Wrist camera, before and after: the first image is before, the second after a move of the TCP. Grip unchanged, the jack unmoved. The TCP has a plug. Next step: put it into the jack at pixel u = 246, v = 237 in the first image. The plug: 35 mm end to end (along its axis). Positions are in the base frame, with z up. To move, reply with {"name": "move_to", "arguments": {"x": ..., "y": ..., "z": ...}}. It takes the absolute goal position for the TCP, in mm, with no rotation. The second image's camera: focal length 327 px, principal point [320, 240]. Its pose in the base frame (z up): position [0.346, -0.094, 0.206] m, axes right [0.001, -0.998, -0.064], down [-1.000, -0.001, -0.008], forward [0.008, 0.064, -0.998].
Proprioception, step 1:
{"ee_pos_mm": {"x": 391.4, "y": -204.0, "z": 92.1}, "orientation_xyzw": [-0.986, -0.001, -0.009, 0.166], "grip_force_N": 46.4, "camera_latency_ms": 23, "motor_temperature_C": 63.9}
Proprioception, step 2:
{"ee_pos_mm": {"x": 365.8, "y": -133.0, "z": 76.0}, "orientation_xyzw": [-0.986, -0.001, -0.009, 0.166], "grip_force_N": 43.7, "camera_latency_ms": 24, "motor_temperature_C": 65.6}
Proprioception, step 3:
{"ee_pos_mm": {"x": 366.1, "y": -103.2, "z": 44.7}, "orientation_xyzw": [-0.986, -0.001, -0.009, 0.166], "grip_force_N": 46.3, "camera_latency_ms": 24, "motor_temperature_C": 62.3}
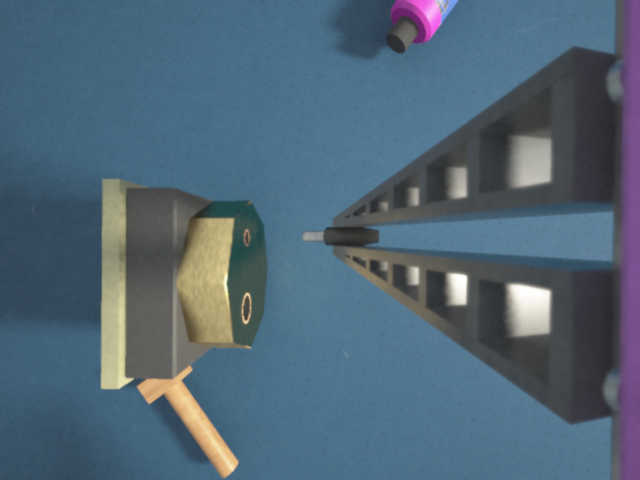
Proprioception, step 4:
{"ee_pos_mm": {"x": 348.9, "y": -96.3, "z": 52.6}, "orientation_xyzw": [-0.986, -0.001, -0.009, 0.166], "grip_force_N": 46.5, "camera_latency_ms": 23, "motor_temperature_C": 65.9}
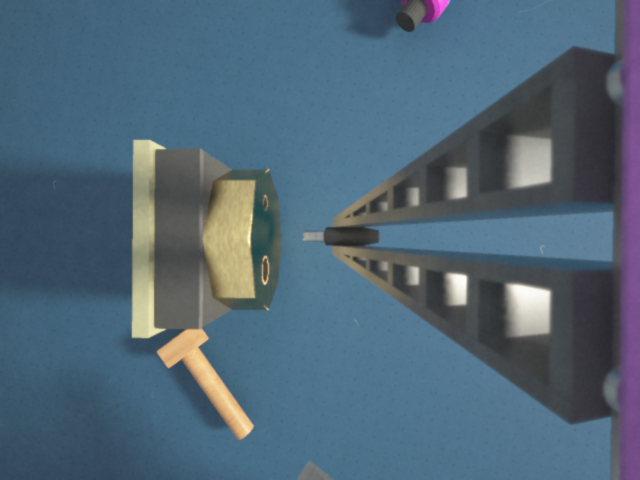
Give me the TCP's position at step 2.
{"x": 365.8, "y": -133.0, "z": 76.0}
